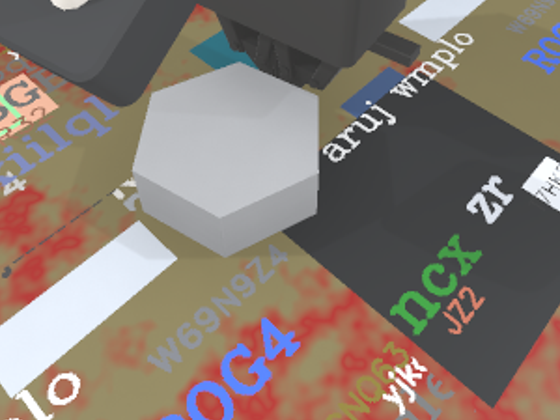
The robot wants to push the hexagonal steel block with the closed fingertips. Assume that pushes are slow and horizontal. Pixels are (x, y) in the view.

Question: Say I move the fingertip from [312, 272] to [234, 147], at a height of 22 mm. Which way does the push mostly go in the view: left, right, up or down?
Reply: up

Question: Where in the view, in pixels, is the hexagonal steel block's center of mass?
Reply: [232, 152]

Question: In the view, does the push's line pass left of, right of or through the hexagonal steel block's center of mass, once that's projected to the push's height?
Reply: Through it

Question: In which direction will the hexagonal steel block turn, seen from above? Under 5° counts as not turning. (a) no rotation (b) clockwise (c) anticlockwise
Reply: a
